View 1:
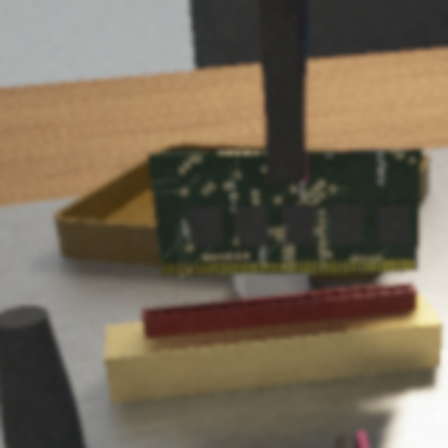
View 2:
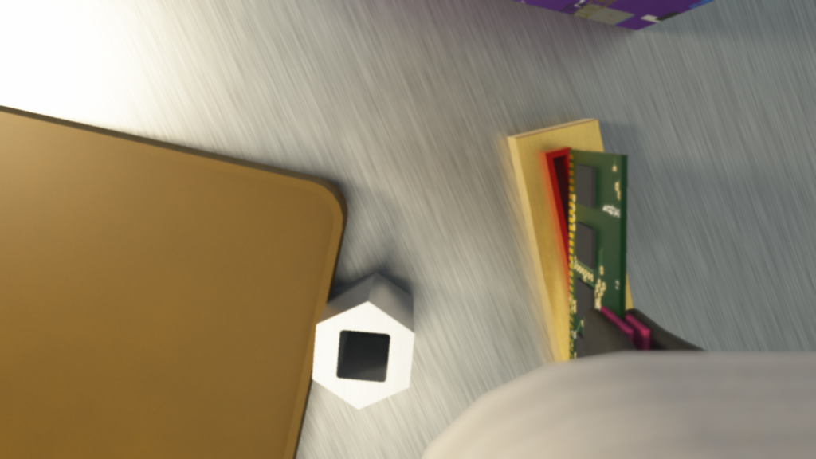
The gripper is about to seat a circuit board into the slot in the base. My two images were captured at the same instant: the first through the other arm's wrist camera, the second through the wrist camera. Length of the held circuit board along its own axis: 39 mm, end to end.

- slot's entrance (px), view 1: (281, 299)
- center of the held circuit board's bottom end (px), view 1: (289, 273)
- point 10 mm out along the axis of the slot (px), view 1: (279, 269)
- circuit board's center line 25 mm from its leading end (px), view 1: (286, 196)
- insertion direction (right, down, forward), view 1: [0.04, 0.90, 0.44]
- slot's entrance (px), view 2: (588, 303)
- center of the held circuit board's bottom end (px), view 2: (572, 300)
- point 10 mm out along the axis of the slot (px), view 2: (598, 312)
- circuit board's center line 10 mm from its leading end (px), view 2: (582, 310)
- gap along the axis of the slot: 6.1 mm
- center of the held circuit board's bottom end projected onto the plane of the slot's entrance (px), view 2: (567, 294)
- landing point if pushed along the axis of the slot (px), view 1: (290, 291)
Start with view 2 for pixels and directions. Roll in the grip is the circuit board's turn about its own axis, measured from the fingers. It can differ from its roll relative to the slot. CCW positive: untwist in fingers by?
-2°
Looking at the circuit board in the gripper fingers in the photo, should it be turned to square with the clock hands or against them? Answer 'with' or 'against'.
with
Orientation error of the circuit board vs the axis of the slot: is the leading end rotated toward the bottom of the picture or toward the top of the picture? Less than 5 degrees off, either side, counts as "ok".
ok
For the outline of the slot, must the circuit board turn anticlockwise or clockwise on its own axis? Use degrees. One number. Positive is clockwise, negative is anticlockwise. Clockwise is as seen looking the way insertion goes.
-11
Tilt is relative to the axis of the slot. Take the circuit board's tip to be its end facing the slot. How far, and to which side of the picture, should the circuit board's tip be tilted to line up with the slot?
3° to the right
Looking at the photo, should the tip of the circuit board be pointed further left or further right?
It should be pointed further right.
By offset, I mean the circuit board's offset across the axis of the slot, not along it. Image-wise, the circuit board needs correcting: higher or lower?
Lower
